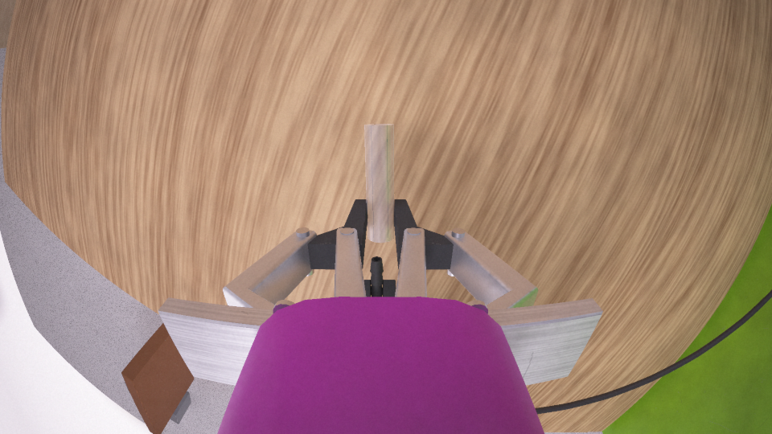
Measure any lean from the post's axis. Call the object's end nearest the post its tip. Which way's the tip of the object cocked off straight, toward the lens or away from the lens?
Toward
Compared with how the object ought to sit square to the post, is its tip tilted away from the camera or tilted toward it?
Toward it
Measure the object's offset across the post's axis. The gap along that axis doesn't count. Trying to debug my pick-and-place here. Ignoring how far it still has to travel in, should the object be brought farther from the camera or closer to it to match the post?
Closer
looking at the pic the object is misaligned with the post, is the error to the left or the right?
to the right
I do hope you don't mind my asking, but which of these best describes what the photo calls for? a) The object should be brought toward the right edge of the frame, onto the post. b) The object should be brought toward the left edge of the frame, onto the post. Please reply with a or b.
b
